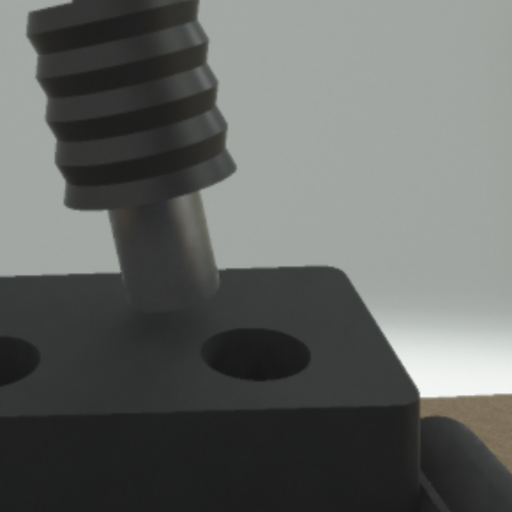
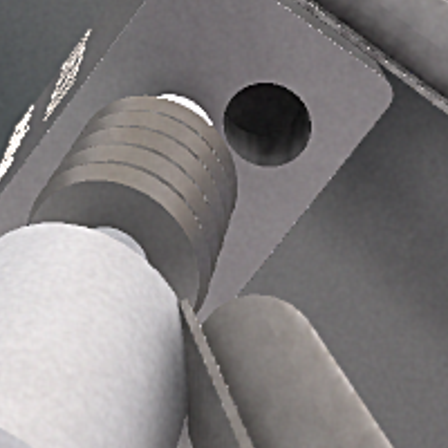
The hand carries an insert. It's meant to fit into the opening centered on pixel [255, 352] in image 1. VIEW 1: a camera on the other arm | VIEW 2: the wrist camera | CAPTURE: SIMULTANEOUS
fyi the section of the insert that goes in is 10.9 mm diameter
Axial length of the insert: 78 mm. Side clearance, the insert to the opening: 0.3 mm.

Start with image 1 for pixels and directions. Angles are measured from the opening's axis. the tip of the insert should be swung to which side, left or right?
left
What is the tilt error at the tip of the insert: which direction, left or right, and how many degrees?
Right, 11°
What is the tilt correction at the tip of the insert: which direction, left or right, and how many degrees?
Left, 11°
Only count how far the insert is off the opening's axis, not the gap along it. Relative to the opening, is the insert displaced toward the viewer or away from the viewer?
Away from the viewer
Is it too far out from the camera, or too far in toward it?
Too far out from the camera, 9 mm.
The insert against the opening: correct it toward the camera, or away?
toward the camera
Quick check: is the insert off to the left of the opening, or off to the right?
It's off to the left.
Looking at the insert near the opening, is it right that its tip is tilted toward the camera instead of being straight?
Yes
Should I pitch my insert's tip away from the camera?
Yes.
